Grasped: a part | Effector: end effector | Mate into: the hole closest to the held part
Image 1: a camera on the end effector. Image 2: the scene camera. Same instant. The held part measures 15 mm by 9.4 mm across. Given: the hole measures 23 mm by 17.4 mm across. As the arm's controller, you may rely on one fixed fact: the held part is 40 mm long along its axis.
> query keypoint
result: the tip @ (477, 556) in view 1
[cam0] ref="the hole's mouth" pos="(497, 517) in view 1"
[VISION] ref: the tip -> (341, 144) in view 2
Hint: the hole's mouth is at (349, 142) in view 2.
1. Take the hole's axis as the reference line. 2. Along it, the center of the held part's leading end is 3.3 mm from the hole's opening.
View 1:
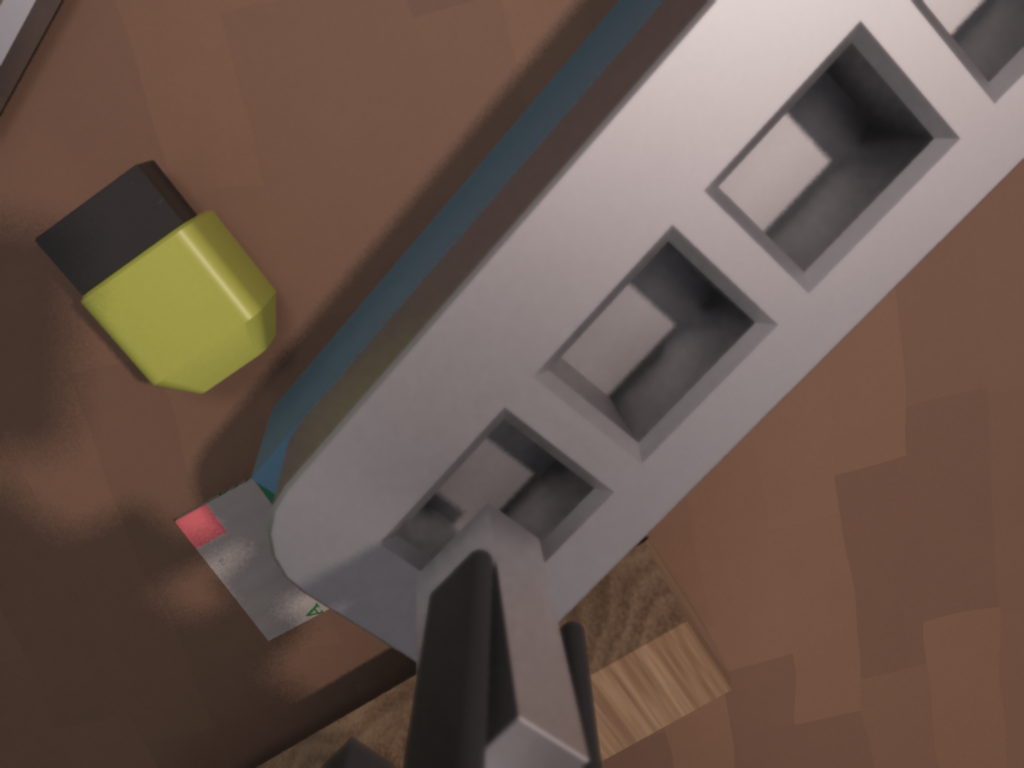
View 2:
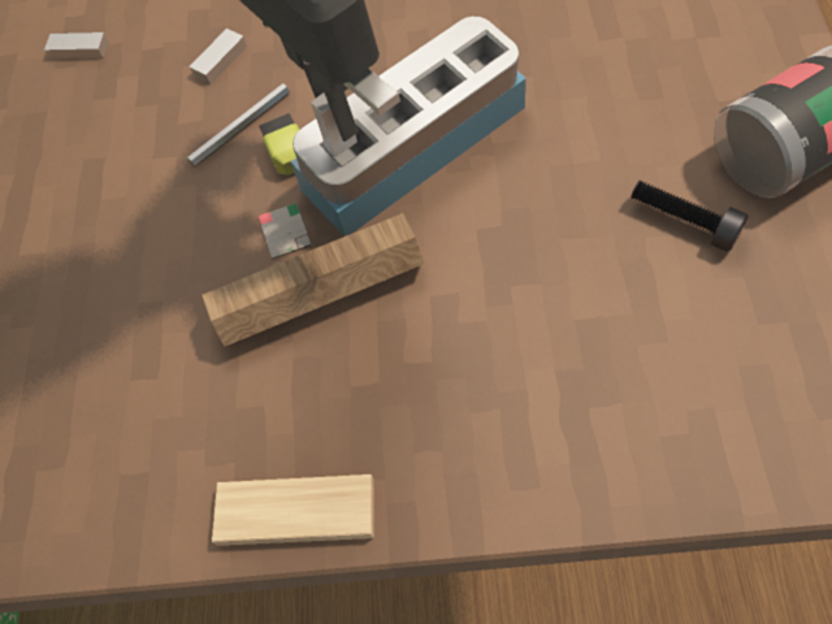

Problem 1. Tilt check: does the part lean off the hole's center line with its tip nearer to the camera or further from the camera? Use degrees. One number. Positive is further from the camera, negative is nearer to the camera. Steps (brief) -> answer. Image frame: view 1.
Tip at (477, 556)
30 mm back along its center line: (495, 715)
If it were straight, that would be at (502, 709)
The difference has a component of 4.6 px further from the camera
At about 7.29 px/mm, that's 4.6 / 7.29 = 0.6 mm
Its rear end leans asin(0.6 / 30) = 1° that way, so its tip points nearer to the camera
So: -1
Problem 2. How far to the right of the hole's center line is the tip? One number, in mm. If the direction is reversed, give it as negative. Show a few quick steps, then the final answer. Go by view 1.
Tip at (477, 556), hole at (497, 517)
Gap along the axis ≈ 3.3 mm
Pushed straight in, it lands at (475, 544)
Its miss has a component of 26.6 px to the left
Scale that way ≈ 7.1 px/mm
Offset = 26.6 / 7.1 = 3.7 mm
So: -3.7
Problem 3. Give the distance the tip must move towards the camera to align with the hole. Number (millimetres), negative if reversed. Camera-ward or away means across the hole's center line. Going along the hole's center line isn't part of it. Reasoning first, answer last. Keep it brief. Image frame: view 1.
View 1: tip at (477, 556), hole at (497, 517)
View 2: tip at (341, 144), hole at (349, 142)
Let g be the gap along the axis, d the offset away from view 1's camera, and s the offset to the right in view 1
s ≈ -3.7 mm
In view 1 it looks 4.6 mm out along the axis: 0.51 g + 0.86 d + 0.02 s = 4.6
In view 2 it looks -0.2 mm out along the axis: 0.6 g - 0.78 d - 0.17 s = -0.2
Solving: g = 3.2 mm, d = 3.5 mm
So: 3.5
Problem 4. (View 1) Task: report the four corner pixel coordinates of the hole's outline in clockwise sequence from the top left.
(505, 424), (596, 494), (489, 604), (396, 541)
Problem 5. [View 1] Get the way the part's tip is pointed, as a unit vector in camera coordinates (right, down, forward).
[-0.10, -0.39, 0.91]
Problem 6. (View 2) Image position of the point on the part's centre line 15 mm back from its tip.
(336, 128)
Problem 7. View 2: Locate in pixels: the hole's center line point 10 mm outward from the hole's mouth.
(346, 131)
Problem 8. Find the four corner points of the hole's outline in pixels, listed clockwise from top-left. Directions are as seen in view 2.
(323, 144), (355, 121), (375, 140), (341, 164)
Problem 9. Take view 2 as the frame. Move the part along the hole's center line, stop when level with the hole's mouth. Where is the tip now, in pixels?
(342, 148)
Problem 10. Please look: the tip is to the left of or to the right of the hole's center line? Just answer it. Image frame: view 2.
left
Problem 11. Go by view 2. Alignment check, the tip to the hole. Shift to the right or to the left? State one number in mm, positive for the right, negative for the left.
4.4
